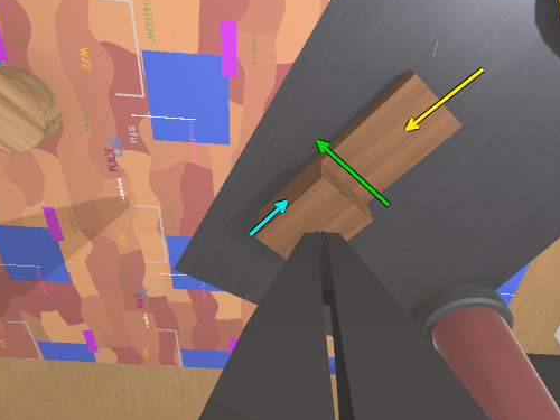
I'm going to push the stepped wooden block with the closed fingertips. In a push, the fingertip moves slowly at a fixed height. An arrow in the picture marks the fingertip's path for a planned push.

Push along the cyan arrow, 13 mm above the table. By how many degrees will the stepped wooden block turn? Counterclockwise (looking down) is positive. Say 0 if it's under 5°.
-8
